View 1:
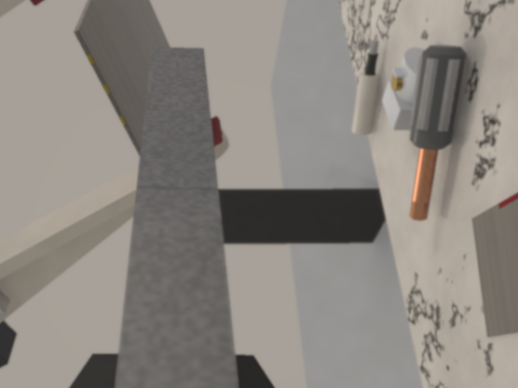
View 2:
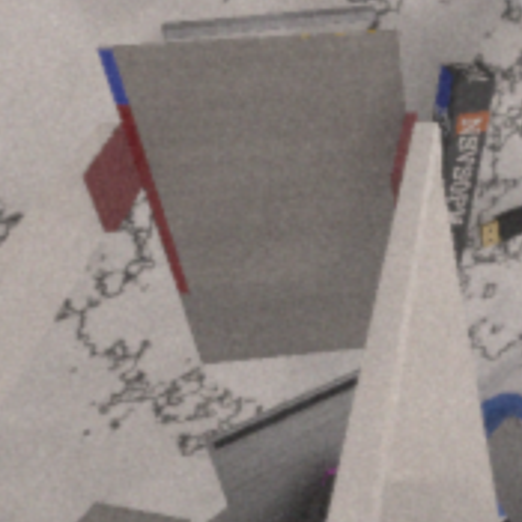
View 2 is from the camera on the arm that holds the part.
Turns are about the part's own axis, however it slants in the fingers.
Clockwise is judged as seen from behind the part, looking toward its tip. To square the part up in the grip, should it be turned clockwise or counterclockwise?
clockwise

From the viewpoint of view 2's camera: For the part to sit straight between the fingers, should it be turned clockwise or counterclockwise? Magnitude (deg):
8° clockwise
